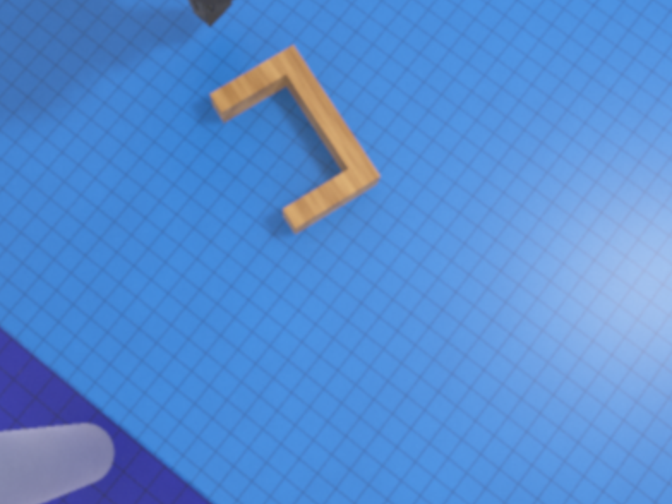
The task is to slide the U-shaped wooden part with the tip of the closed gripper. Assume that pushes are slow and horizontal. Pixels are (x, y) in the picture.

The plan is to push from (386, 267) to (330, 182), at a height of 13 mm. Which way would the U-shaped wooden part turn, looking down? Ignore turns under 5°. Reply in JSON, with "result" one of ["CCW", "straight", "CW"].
{"result": "straight"}
